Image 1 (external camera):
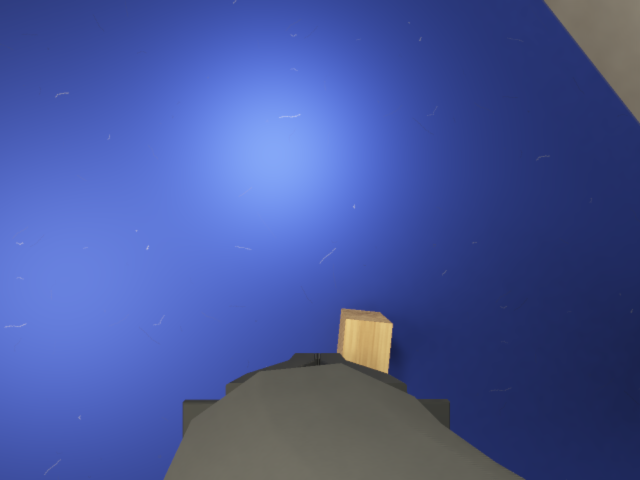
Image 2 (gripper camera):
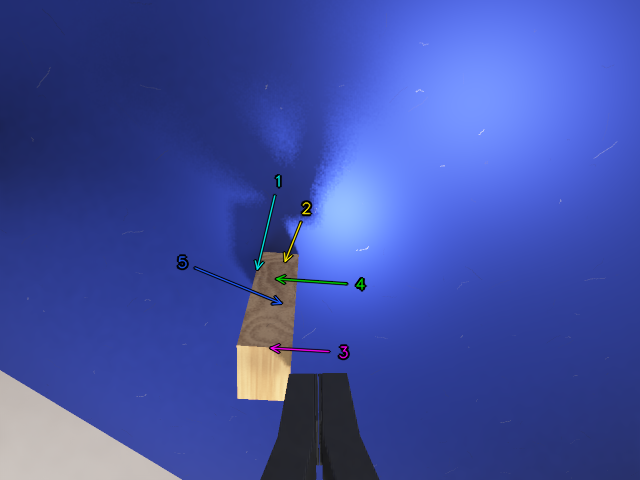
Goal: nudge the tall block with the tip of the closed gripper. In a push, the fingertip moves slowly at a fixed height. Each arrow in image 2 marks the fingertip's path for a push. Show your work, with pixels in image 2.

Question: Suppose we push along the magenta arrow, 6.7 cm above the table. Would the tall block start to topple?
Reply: Center of mass: (272, 315)
Path: (329, 351) to (271, 348)
The push is 6.7 cm up, and the edge of the base is 1.2 cm past the center of mass.
Tipping takes table friction over about 0.2, and most tables have more.
Answer: Yes.
